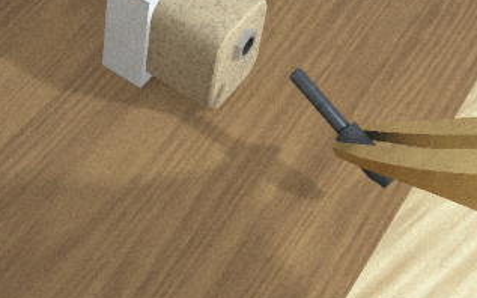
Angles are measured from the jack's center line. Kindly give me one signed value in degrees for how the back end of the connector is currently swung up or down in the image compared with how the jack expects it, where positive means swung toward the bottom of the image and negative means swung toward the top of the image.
+19°

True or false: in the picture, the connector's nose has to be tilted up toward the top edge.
False
